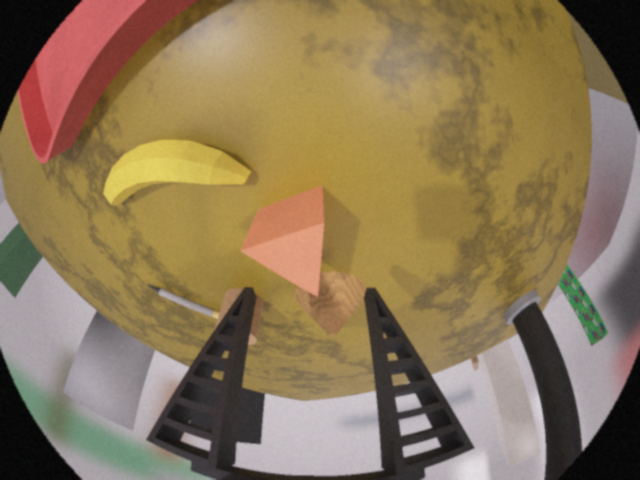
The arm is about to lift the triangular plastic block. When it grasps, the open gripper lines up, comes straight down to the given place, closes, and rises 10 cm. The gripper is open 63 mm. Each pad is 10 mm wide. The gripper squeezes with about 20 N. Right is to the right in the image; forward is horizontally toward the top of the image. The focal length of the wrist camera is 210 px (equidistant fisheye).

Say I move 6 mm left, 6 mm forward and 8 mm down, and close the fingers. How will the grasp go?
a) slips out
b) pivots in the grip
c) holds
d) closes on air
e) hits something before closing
d

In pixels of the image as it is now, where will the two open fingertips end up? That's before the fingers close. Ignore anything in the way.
(246, 276) and (354, 276)

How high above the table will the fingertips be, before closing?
47 mm
